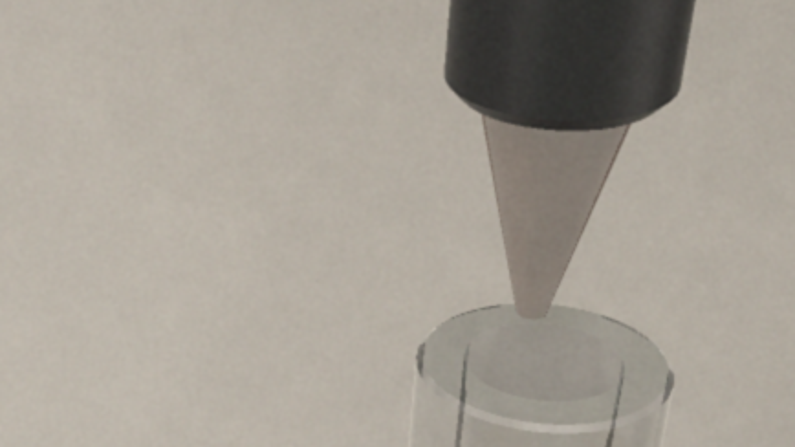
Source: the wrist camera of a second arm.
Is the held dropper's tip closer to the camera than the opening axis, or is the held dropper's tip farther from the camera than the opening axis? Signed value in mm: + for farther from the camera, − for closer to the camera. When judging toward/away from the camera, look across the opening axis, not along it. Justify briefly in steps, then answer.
Tip at (531, 312), opening at (544, 360)
Gap along the axis ≈ 4.3 mm
Pushed straight in, it lands at (524, 367)
Its miss has a component of 8.9 px closer to the camera
Scale that way ≈ 7.1 px/mm
Offset = 8.9 / 7.1 = 1.3 mm
Final answer: -1.3
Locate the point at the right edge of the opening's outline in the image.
(624, 368)
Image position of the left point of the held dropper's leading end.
(516, 310)
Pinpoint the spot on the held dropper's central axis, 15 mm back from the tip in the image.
(558, 98)
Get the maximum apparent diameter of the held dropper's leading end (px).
30 px
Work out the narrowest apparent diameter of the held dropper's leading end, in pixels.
14 px
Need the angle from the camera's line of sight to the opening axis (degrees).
61°
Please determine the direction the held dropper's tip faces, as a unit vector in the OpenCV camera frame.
[0.03, 0.81, 0.58]
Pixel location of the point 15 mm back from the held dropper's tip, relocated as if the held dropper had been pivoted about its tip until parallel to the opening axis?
(559, 99)
